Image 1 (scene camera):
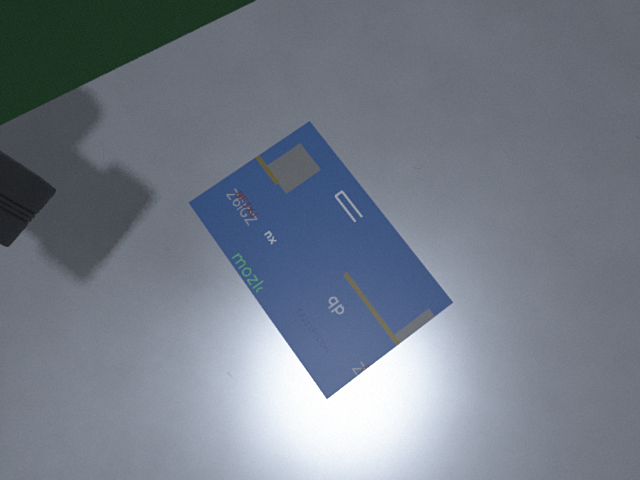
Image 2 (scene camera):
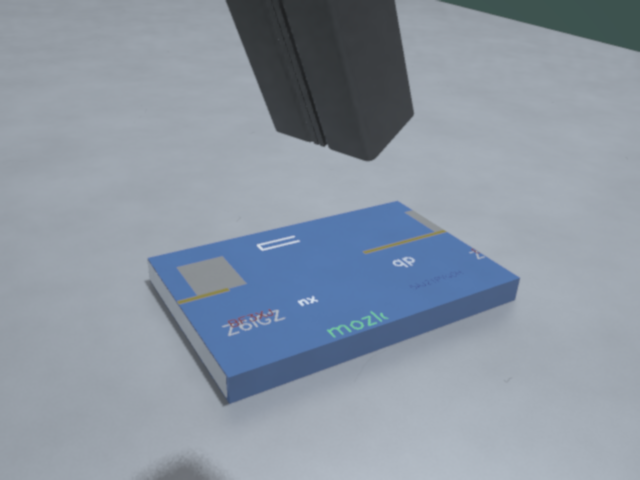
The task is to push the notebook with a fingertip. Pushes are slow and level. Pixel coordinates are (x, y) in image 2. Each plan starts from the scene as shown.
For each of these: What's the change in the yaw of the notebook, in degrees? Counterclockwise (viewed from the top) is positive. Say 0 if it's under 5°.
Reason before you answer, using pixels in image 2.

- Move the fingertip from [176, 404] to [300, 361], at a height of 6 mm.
Center of mass: [332, 279]
Looking along the push, its line passes 44 mm right of the center of mass.
Pushing on the right turns it counterclockwise.
Answer: 14

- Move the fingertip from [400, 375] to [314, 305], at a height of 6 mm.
Center of mass: [332, 279]
Looking along the push, its line passes 19 mm left of the center of mass.
Pushing on the left turns it clockwise.
Answer: -19

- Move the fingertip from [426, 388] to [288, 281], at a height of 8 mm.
Center of mass: [332, 279]
Looking along the push, its line passes 20 mm left of the center of mass.
Pushing on the left turns it clockwise.
Answer: -29

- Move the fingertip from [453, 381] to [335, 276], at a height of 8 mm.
Center of mass: [332, 279]
The line of the push goes through the center of mass.
That leaves almost no lever to turn it.
Answer: 0

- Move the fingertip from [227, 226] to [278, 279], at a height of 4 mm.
Center of mass: [332, 279]
Looking along the push, its line passes 21 mm right of the center of mass.
Pushing on the right turns it counterclockwise.
Answer: 23

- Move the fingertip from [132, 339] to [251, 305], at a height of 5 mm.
Center of mass: [332, 279]
The line of the push goes through the center of mass.
That leaves almost no lever to turn it.
Answer: 0
